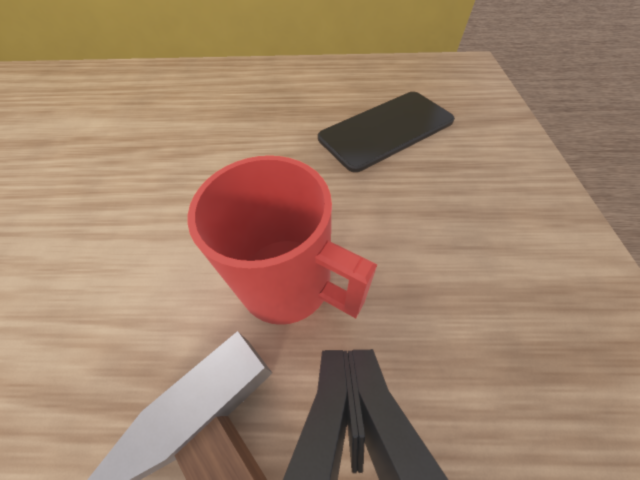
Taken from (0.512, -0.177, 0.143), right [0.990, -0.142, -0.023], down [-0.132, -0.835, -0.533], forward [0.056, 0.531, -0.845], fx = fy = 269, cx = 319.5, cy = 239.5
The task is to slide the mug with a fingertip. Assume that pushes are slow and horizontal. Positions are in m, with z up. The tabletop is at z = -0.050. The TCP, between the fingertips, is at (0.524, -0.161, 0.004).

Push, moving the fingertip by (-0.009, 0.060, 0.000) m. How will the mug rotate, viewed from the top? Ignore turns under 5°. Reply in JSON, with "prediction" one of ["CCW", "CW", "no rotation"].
{"prediction": "CCW"}
